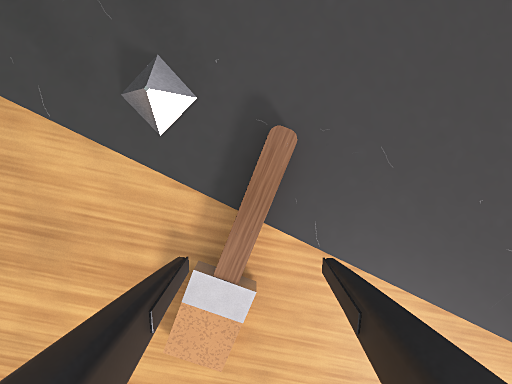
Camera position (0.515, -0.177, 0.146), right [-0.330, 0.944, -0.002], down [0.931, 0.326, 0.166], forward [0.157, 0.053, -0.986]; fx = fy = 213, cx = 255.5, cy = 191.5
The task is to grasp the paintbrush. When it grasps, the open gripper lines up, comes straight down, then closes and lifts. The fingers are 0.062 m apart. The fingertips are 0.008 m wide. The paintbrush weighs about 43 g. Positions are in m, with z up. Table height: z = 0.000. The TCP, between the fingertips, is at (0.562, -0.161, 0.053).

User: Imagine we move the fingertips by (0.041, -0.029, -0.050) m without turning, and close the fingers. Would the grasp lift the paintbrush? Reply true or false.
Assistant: false

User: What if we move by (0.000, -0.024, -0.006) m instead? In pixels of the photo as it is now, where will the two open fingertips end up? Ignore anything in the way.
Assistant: (144, 242) and (271, 243)

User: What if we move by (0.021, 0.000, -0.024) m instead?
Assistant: (191, 274) and (296, 275)

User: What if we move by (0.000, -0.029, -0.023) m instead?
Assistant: (152, 227) and (262, 228)

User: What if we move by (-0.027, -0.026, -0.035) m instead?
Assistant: (177, 182) and (280, 183)

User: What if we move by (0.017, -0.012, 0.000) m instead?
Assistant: (155, 287) and (286, 288)

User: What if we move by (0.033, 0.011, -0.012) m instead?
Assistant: (198, 313) and (311, 313)

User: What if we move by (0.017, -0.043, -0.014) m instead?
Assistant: (111, 254) and (227, 255)
